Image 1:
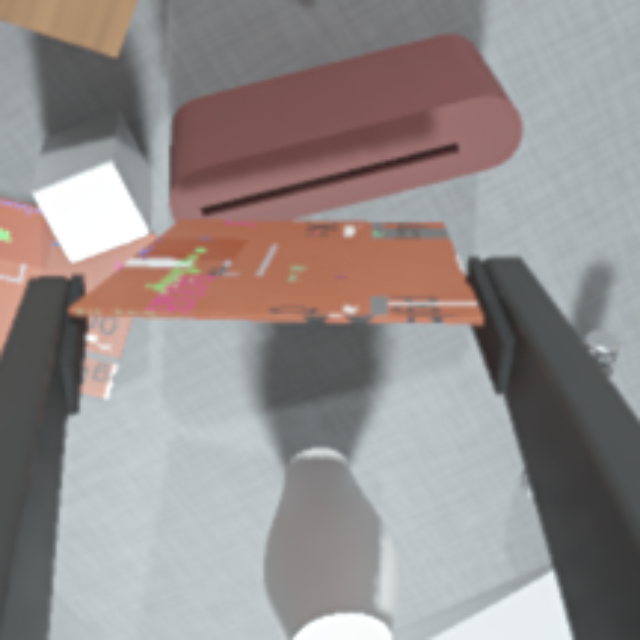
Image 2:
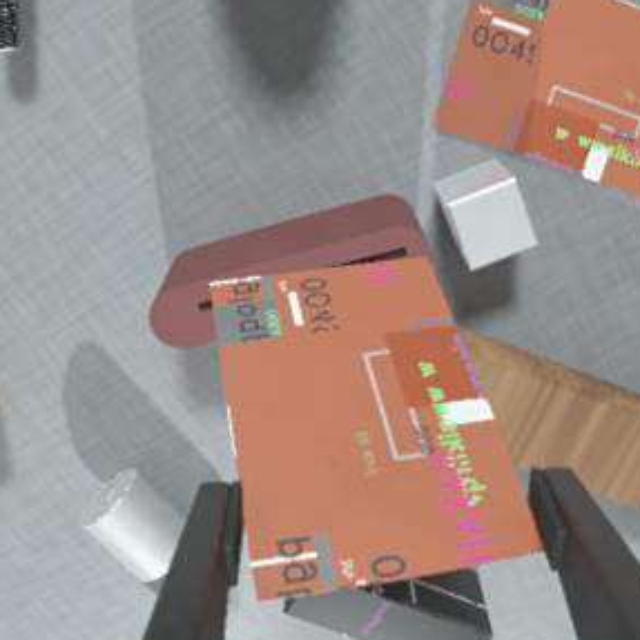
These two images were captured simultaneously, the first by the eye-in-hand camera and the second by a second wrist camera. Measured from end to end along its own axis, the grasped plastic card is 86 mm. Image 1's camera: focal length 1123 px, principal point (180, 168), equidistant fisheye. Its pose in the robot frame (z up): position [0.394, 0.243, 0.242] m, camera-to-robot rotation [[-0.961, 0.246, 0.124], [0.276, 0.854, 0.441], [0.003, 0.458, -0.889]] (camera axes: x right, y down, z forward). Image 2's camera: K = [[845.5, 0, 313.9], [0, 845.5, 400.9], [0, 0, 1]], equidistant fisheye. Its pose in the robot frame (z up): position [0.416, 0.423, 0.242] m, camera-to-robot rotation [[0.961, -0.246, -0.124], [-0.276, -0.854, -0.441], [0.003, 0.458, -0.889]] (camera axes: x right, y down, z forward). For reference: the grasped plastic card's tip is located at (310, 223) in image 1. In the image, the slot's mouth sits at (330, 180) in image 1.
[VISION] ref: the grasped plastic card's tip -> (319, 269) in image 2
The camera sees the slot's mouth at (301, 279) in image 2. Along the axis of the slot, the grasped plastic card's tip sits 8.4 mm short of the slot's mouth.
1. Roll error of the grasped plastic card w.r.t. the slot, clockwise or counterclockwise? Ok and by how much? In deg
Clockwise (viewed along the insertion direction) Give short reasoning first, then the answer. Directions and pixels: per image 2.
Across its tip, its midline runs from (215, 283) to (420, 258)
Matched to the slot, that would run from (220, 301) to (419, 239)
So it's rolled about 14° clockwise
Final answer: clockwise, 14°

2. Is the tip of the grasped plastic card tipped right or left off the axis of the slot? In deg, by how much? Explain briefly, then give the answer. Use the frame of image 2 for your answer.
Tip at (319, 269)
50 mm back along its center line: (363, 426)
If it were straight, that would be at (322, 352)
The difference has a component of 44.6 px right
At about 5.07 px/mm, that's 44.6 / 5.07 = 8.8 mm
Its tail end leans asin(8.8 / 50) = 10° that way, so its tip points left
Final answer: left, 10°

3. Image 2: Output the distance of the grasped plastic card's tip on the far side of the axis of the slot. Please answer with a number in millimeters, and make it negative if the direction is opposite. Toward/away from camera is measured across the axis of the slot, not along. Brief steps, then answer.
Image 2: tip at (319, 269), slot at (301, 279)
Image 1: tip at (310, 223), slot at (330, 180)
Let g be the gap along the axis, d the offset away from image 2's camera, and s the offset to the right in image 2
s ≈ 4.6 mm
In image 2 it looks -2.5 mm out along the axis: 0.33 g + 0.94 d - 0.03 s = -2.5
In image 1 it looks 7.4 mm out along the axis: 0.48 g - 0.84 d - 0.25 s = 7.4
Solving: g = 8.3 mm, d = -5.4 mm
Final answer: -5.4

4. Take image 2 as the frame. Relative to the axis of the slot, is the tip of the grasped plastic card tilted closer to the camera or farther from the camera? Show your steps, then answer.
Tip at (319, 269)
50 mm back along its center line: (363, 426)
If it were straight, that would be at (322, 352)
The difference has a component of 82.6 px farther from the camera
At about 4.54 px/mm, that's 82.6 / 4.54 = 18.2 mm
Its tail end leans asin(18.2 / 50) = 21° that way, so its tip points closer to the camera
Final answer: closer

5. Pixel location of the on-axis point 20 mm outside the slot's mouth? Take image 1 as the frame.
(342, 228)

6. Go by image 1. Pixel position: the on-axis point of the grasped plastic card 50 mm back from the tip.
(293, 267)

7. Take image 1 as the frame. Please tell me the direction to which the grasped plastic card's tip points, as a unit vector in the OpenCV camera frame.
[0.17, -0.09, 0.98]

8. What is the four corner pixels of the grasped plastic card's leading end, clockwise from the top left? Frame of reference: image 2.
(215, 281), (420, 256), (420, 259), (215, 284)

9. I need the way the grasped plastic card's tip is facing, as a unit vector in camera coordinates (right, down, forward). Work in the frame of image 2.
[-0.18, -0.74, 0.65]

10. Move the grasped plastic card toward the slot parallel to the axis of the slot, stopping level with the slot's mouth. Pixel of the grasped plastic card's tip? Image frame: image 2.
(319, 259)

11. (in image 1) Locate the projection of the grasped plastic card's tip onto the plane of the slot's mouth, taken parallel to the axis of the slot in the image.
(306, 202)

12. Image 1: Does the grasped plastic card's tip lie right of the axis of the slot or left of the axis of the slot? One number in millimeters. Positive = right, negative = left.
-5.9

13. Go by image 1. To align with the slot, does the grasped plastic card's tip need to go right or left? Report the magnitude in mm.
right, 5.9 mm
